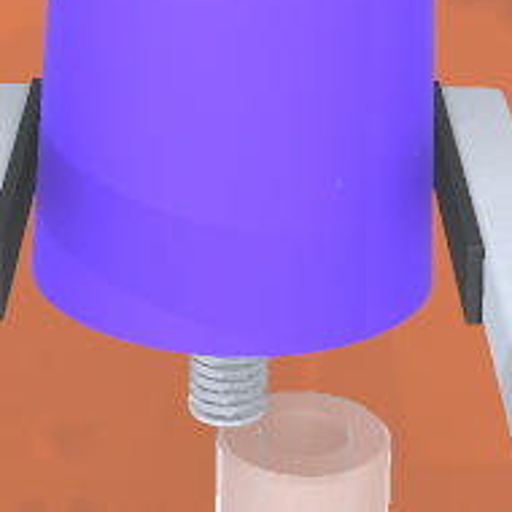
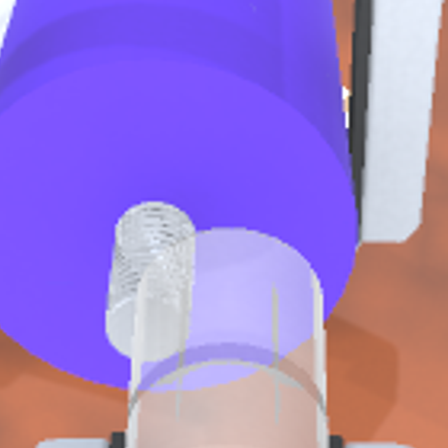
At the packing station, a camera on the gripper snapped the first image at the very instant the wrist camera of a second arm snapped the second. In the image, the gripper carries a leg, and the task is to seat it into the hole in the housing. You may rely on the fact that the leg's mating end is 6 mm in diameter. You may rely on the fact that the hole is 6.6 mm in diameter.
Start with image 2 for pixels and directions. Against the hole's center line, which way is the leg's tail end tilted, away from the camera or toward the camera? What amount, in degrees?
away, 1°
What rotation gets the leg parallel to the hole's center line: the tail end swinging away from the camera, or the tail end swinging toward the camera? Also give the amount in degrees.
toward, 1°
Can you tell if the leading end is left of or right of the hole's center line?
left
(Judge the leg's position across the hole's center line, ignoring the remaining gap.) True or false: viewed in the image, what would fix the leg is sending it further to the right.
True
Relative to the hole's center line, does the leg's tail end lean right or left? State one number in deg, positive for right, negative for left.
1
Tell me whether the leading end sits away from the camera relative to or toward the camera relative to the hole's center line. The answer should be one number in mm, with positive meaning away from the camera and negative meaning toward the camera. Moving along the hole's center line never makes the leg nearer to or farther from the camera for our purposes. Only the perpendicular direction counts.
2.9
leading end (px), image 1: (227, 408)
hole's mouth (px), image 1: (304, 432)
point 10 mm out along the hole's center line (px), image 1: (307, 306)
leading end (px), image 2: (147, 329)
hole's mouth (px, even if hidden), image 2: (229, 300)
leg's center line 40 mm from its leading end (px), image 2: (173, 39)
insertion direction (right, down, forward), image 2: [0.01, 0.55, -0.84]
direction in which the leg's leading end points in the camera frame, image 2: [0.00, 0.53, -0.85]
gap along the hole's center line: 0.2 mm
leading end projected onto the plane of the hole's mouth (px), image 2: (146, 331)
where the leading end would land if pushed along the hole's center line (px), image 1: (227, 411)
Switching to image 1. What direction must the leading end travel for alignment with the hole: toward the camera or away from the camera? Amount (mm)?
toward, 2.7 mm
